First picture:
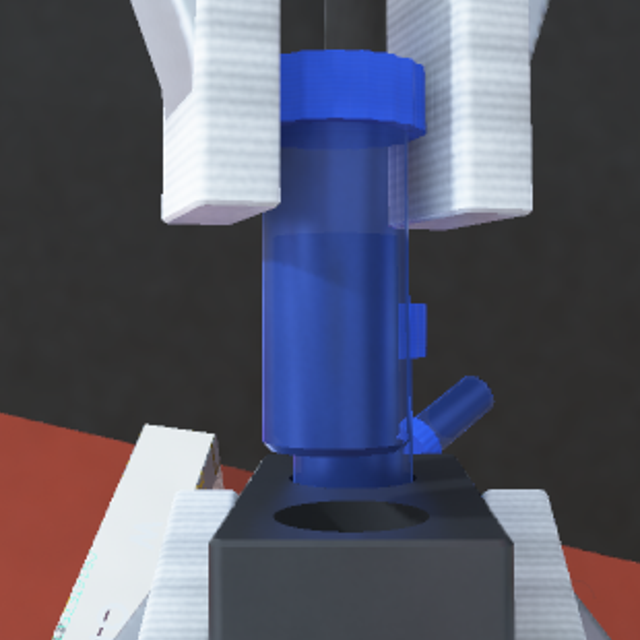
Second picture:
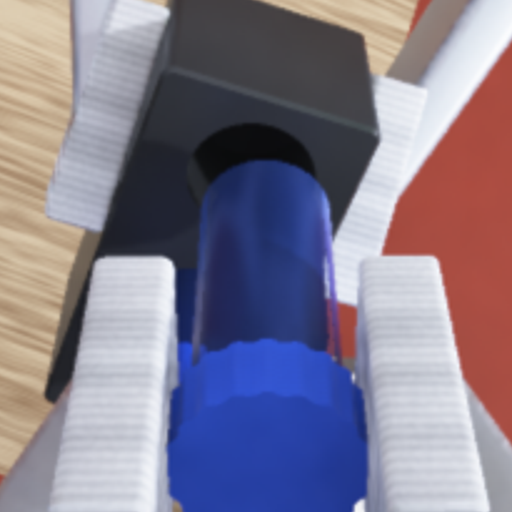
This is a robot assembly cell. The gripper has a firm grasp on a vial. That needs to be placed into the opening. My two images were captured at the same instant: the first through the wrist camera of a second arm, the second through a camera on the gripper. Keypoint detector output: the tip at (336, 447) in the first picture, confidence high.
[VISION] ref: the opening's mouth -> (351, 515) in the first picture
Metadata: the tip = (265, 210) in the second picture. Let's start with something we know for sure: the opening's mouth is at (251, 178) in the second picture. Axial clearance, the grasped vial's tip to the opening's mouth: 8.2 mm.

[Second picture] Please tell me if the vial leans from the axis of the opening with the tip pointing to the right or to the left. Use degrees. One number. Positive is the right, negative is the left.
0
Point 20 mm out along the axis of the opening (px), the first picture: (350, 348)
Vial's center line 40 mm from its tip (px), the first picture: (334, 116)
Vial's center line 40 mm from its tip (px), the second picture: (267, 431)
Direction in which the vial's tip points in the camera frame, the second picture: [0.01, -0.44, 0.90]
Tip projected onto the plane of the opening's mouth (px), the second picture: (264, 175)
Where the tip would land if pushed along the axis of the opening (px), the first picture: (337, 516)
